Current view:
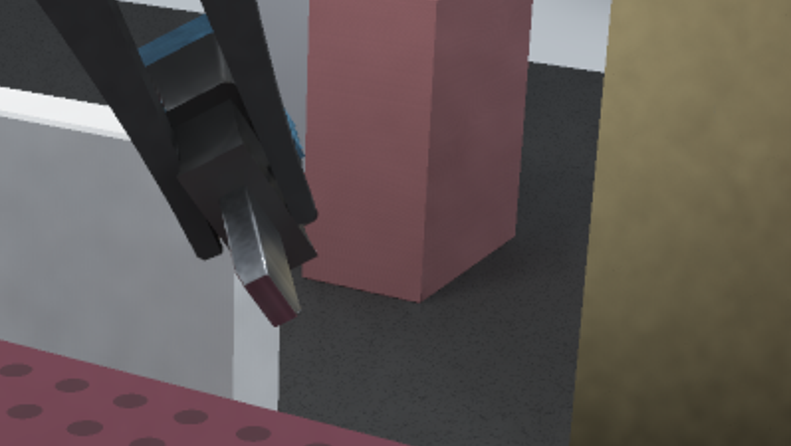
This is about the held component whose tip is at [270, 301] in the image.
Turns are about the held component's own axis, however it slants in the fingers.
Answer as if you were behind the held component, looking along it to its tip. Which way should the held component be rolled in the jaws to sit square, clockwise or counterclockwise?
counterclockwise
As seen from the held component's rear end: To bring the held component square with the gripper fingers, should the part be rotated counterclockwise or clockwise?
counterclockwise
